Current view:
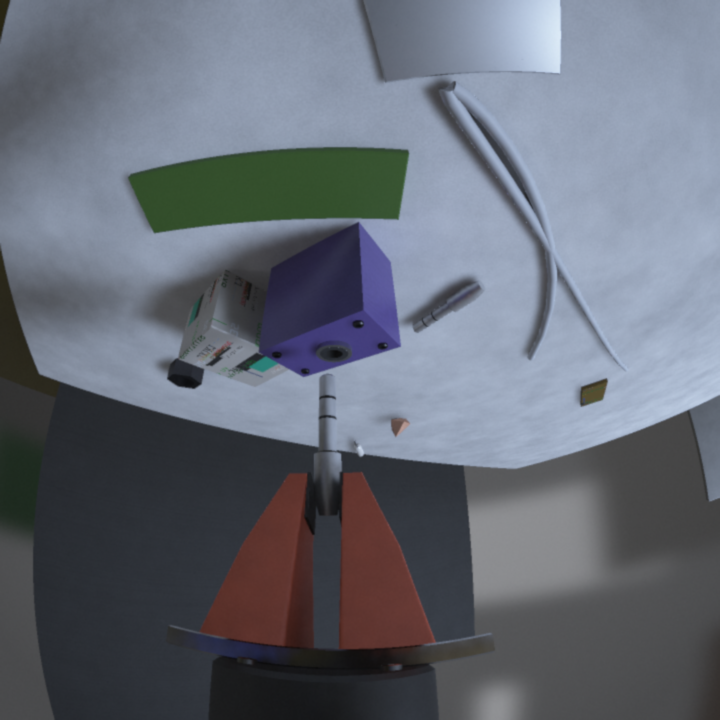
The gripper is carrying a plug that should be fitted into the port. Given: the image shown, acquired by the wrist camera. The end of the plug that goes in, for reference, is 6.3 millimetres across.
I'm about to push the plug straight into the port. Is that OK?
No. Move the plug 2.4 mm right and 1.2 mm away from the camera. Then slide it straight in.
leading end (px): [327, 376]
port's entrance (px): [334, 353]
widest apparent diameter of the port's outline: 17 px
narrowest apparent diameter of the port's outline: 8 px
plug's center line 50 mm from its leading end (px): [328, 512]
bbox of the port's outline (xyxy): [325, 349, 342, 358]
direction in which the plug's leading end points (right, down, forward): [-0.03, -0.88, 0.48]
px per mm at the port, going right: 2.5
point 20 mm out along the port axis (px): [334, 401]

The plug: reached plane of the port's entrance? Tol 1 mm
no
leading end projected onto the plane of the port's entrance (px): [327, 352]
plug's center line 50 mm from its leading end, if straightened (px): [328, 512]
